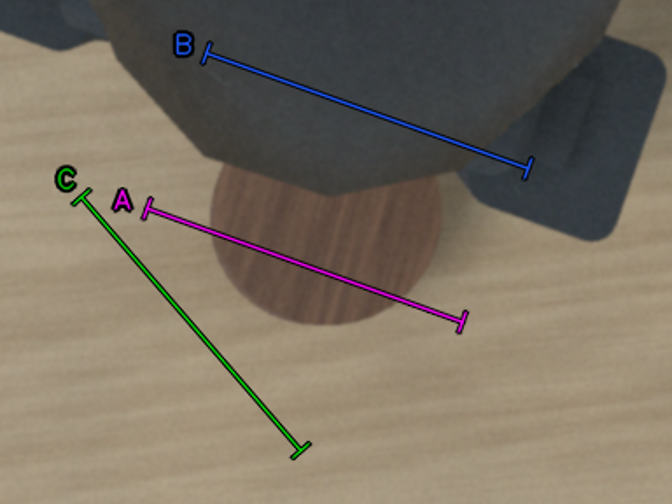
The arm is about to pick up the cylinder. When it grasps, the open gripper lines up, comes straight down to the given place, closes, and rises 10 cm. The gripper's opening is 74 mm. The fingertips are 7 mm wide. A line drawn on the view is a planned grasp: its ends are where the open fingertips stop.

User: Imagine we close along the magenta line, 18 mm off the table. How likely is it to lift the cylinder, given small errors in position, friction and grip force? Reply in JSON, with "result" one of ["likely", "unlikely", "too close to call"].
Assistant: {"result": "likely"}
